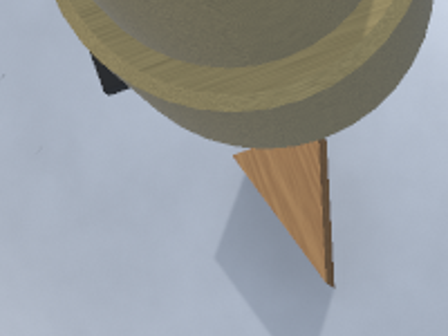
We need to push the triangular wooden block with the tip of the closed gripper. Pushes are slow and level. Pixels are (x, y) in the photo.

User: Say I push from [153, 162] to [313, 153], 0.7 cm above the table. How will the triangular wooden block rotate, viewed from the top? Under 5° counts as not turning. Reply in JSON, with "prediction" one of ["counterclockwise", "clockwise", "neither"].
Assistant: {"prediction": "clockwise"}
